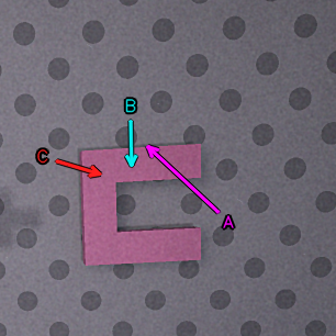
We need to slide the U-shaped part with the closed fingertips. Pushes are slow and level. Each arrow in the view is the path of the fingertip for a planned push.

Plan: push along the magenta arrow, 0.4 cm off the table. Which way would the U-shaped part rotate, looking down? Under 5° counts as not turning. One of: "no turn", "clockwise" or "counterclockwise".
counterclockwise
